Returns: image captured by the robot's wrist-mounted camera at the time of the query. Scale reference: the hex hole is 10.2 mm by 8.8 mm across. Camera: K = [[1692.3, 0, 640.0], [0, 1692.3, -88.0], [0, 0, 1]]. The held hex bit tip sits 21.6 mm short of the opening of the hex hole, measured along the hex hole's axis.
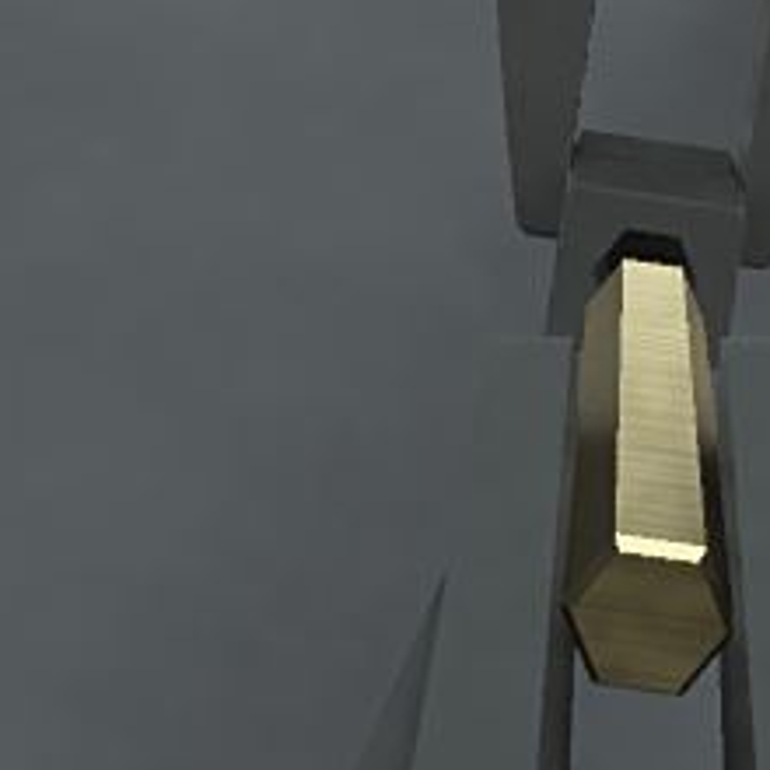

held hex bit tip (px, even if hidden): [645, 311]
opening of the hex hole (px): [645, 278]
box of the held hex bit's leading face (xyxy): [597, 266, 693, 356]
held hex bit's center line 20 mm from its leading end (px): [646, 405]
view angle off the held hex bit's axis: 18°
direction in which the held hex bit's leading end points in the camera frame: [0.00, -0.09, 1.00]
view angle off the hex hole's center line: 17°
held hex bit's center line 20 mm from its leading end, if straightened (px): [645, 405]
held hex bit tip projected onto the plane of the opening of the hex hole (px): [645, 236]
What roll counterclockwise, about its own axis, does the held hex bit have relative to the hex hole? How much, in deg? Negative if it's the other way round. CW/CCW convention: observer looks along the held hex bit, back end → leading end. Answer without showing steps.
0
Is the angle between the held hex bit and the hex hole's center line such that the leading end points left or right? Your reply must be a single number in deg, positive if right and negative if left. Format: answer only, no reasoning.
0
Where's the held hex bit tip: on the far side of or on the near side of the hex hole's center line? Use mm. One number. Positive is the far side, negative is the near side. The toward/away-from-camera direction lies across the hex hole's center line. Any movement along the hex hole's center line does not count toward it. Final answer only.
-4
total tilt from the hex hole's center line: 0°
